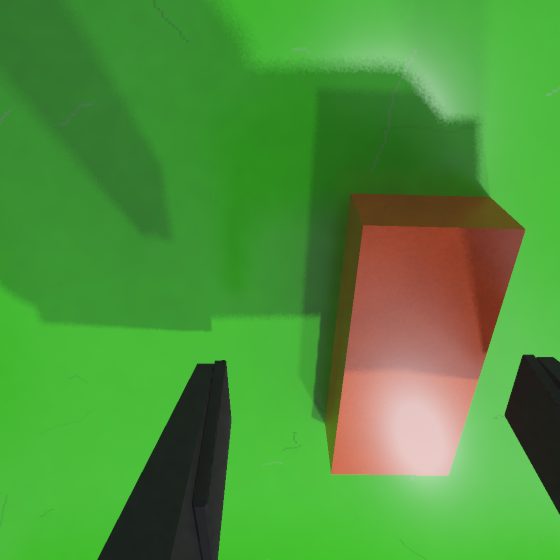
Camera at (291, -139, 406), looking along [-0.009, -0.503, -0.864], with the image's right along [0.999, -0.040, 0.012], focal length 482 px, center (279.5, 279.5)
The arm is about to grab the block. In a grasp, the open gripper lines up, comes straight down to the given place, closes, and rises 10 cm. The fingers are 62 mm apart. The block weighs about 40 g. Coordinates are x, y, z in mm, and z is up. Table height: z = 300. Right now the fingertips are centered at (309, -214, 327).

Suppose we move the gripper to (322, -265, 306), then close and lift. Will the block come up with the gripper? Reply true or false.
false
